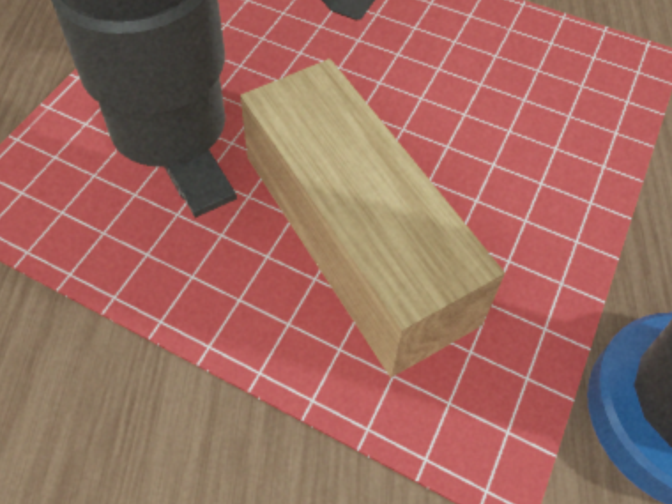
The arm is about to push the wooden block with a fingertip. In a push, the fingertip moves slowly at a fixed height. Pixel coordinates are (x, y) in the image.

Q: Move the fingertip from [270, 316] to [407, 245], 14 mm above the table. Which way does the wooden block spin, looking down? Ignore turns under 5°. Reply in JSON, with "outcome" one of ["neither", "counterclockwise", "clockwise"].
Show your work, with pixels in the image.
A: In the image, it goes mostly right.
The center of mass is at [358, 207]. Projected to the push's height, it's at [357, 221].
The push's line passes below the center of mass.
Pushing right, below the center of mass, turns it counterclockwise.
Answer: {"outcome": "counterclockwise"}
